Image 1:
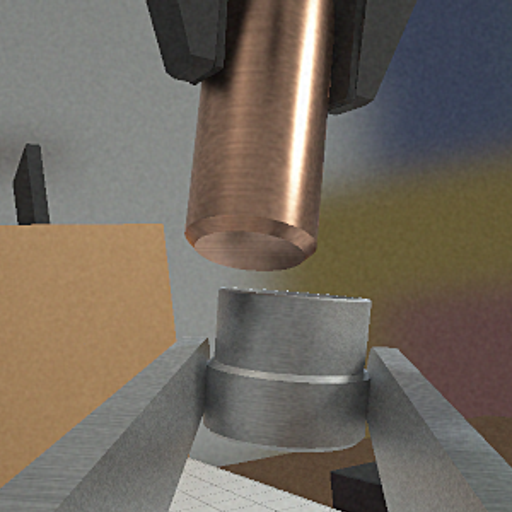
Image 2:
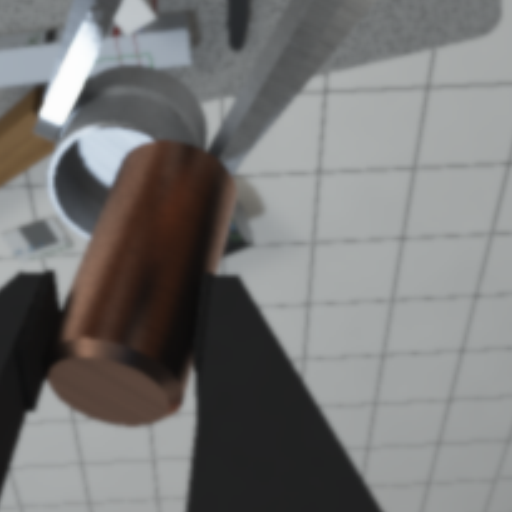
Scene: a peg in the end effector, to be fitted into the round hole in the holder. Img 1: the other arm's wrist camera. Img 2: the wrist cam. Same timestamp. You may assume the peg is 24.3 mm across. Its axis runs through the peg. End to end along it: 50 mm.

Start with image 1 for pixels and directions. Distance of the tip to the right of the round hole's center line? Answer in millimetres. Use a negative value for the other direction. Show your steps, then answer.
Tip at (250,252), round hole at (295,293)
Gap along the axis ≈ 7.0 mm
Pushed straight in, it lands at (247,291)
Its miss has a component of 47.7 px left
Scale that way ≈ 5.15 px/mm
Offset = 47.7 / 5.15 = 9.3 mm
=> -9.3
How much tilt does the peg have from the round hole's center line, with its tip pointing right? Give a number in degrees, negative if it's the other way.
-1
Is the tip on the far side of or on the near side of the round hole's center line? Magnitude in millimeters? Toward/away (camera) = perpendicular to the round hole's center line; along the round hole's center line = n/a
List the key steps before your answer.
Image 1: tip at (250,252), round hole at (295,293)
Image 2: tip at (179,178), round hole at (118,188)
Let g be the gap along the axis, d the offset away from image 1's camera, and s the offset to the right in image 1
s ≈ -9.3 mm
In image 1 it looks 6.7 mm out along the axis: 1.0 g + 0.02 d = 6.7
In image 2 it looks -5.5 mm out along the axis: 0.52 g + 0.85 d - 0.13 s = -5.5
Solving: g = 6.9 mm, d = -12.1 mm
=> near side, 12.1 mm
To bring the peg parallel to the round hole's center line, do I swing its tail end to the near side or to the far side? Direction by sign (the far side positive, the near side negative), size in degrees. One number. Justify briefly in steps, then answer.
If it were straight, the peg would be seen about 92° from end-on
It's seen about 110° from end-on
Its tail end leans 110 - 92 = 18° to the far side, so its tip points to the near side
=> -18
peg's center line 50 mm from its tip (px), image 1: (273,5)
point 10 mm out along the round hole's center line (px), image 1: (299,243)
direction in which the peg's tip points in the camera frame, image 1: [-0.08, 0.99, -0.14]
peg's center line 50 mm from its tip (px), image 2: (108,392)
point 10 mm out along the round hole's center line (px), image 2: (111,212)
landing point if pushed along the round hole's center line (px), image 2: (182,162)
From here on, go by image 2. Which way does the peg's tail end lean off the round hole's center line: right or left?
left
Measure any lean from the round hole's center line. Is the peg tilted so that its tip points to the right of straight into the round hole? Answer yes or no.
yes
